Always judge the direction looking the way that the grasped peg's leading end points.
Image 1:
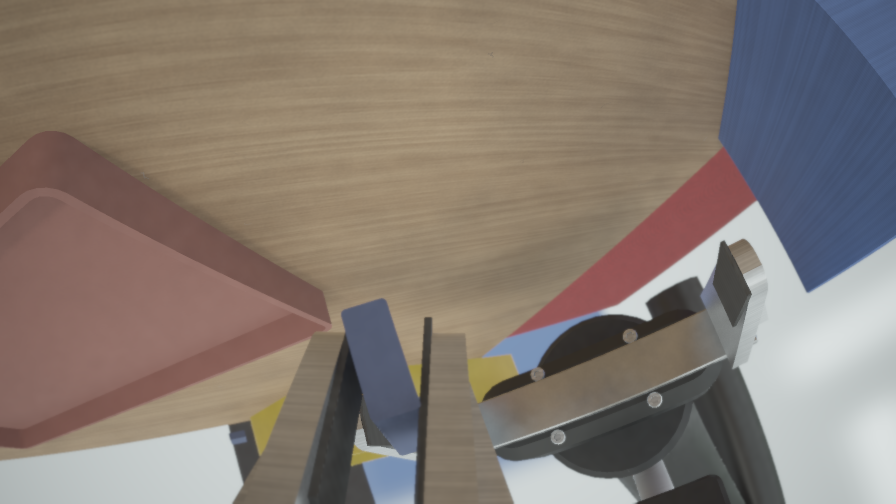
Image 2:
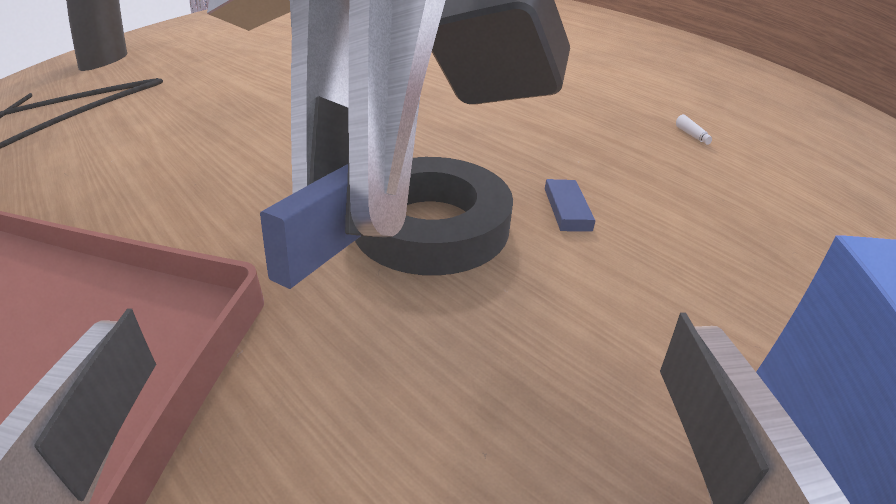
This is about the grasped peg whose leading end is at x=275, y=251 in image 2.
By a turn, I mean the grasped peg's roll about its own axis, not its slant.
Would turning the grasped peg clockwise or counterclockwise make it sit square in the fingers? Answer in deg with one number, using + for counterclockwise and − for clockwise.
-19

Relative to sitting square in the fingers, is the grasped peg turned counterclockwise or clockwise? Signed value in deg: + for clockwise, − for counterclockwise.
-19
